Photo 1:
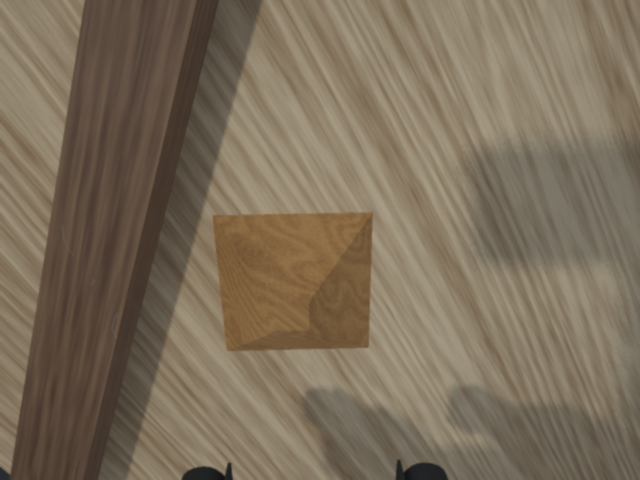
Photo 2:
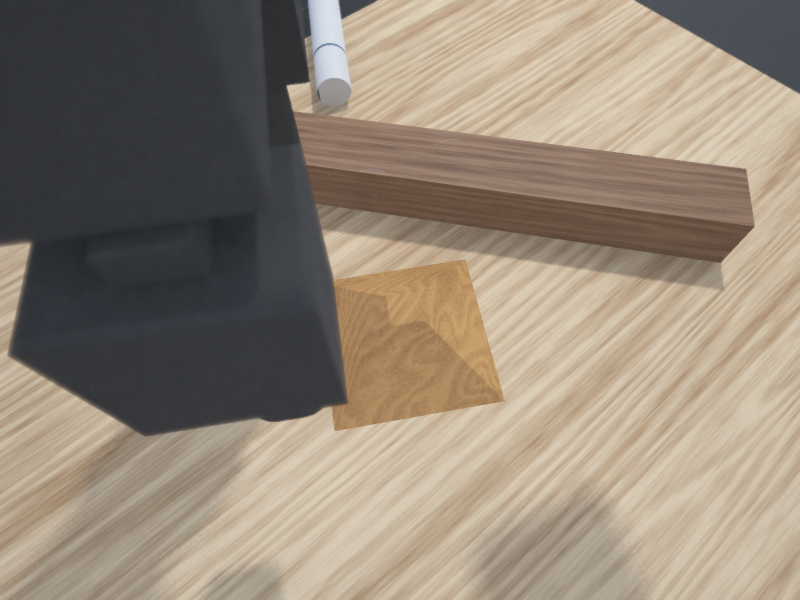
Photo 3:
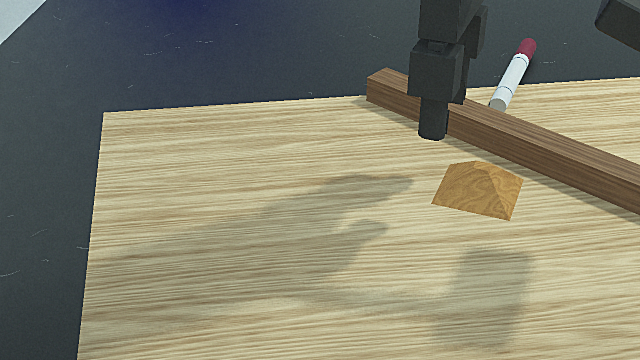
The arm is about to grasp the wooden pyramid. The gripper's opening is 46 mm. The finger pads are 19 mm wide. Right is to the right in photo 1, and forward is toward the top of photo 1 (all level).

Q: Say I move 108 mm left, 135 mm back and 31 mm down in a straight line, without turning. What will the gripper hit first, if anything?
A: Nothing
